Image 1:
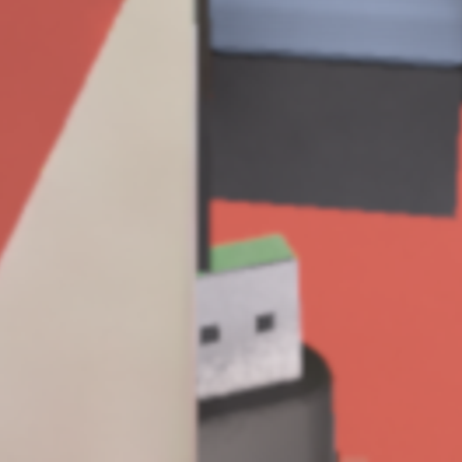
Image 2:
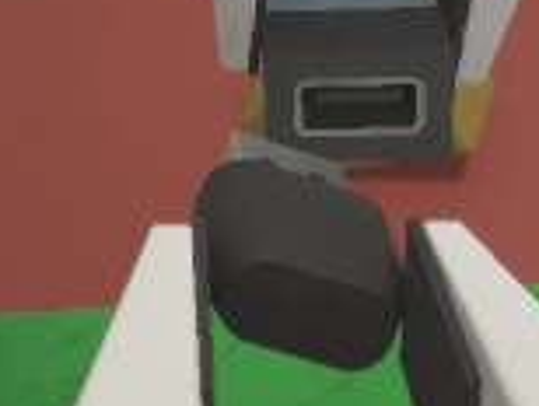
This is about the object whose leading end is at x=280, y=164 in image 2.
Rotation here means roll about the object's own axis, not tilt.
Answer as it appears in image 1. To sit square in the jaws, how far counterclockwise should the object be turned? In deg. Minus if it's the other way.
-20
